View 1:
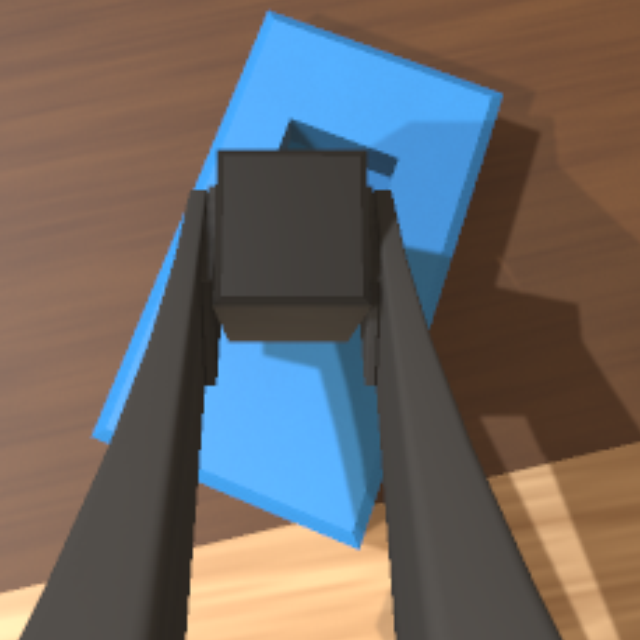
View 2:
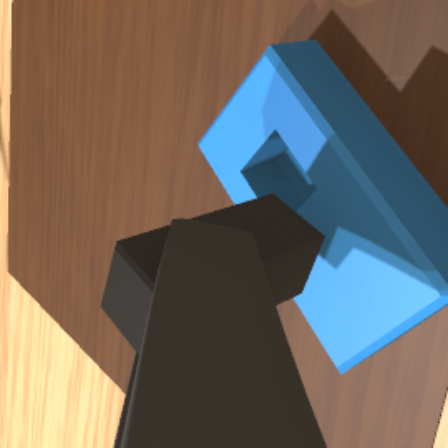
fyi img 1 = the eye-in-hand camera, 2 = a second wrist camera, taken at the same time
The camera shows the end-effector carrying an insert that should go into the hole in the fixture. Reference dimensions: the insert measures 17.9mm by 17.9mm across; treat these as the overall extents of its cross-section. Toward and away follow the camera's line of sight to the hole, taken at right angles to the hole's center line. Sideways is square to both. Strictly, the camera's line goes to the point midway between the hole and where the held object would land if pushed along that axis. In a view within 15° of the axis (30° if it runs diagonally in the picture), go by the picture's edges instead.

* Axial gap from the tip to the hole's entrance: 8.5 mm
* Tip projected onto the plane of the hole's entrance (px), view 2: (312, 233)
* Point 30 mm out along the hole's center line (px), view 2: (191, 205)
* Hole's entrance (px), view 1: (324, 191)
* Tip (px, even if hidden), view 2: (289, 241)
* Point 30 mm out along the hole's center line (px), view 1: (330, 147)
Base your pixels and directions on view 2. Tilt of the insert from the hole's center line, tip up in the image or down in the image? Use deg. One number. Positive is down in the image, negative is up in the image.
0
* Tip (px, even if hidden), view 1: (288, 282)
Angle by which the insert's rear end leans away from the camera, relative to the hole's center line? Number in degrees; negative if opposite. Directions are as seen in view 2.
-1
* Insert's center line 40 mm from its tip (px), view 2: (163, 290)
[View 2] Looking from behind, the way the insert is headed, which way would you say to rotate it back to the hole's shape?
Clockwise.
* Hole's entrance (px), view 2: (276, 179)
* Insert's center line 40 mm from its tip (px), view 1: (291, 237)
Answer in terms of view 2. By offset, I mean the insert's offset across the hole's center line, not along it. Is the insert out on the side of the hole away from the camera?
No
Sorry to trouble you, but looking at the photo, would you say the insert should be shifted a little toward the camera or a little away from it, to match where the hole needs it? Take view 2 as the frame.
away
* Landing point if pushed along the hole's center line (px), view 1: (288, 289)
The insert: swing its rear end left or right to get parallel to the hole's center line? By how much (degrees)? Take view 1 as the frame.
Left, 1 degree
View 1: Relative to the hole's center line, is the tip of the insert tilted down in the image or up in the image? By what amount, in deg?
0 degrees
